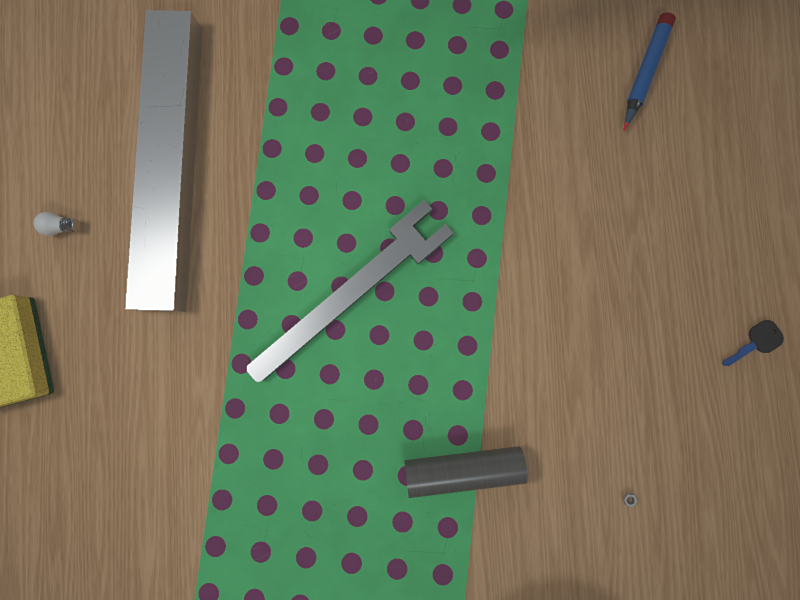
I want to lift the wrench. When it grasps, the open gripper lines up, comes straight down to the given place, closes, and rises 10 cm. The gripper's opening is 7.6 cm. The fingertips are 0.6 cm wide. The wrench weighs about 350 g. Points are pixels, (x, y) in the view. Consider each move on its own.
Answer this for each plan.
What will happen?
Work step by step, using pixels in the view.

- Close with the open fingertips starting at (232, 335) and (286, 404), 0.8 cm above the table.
Way in: clear.
The fingers overlap it by 0.3 cm from their tips.
Width at the pads: 1.7 cm
Once gripped, the pads press on it head-on.
Weight: about 350 g
Center of mass: (355, 288), 10.8 cm horizontally from the middle of where it's gripped
That's more twist than the pads can resist.
Answer: It swings in the fingers, since they grip too far from its center of mass.

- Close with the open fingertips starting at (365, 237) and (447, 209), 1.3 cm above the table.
Way in: clear.
Between the pads: nothing. They close 0.2 cm short of it.
Answer: The fingers miss it, and close on air.
